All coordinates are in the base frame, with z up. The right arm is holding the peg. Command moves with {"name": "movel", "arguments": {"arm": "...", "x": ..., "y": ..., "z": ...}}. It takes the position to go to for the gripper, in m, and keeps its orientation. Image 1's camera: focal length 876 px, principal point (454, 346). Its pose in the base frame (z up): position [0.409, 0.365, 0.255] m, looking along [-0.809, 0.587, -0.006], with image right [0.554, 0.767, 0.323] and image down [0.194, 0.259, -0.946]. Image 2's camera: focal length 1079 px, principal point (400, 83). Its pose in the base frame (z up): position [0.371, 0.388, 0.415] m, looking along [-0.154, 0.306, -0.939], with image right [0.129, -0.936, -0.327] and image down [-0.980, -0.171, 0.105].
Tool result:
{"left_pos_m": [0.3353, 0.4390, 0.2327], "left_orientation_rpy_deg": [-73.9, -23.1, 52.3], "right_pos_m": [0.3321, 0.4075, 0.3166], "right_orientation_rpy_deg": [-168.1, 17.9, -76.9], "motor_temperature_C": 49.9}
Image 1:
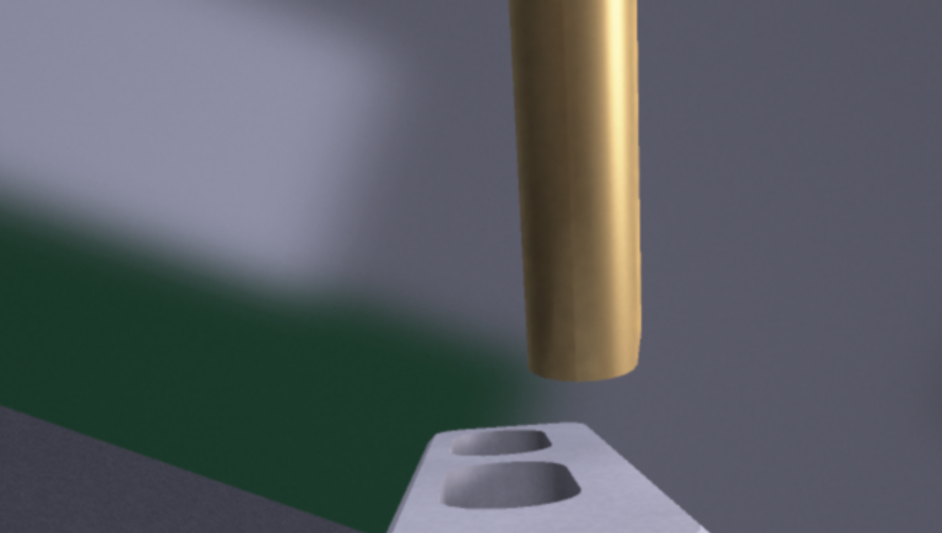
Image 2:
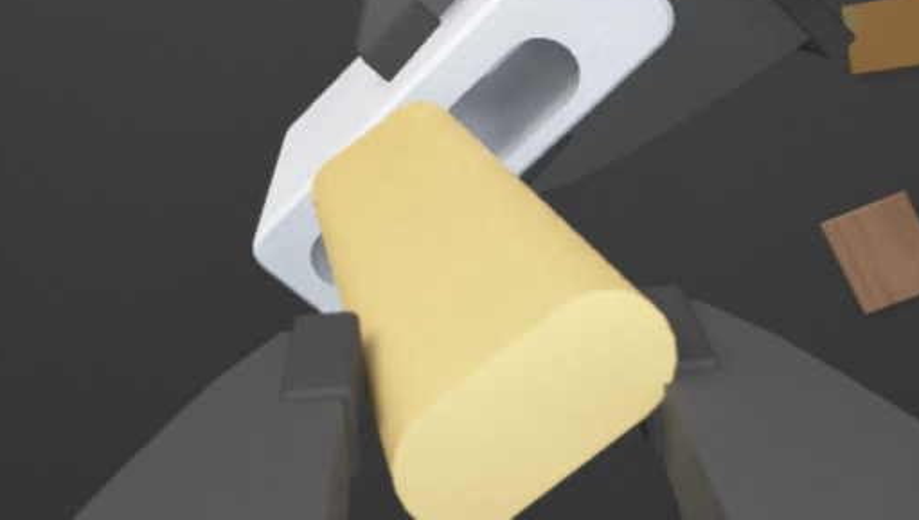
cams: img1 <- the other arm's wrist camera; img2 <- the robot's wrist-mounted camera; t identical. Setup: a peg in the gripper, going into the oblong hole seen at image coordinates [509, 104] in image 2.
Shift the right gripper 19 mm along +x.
{"name": "movel", "arguments": {"arm": "right", "x": 0.3511, "y": 0.4075, "z": 0.3166}}
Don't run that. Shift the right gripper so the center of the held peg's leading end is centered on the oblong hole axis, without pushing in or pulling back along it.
{"name": "movel", "arguments": {"arm": "right", "x": 0.3393, "y": 0.3891, "z": 0.3119}}
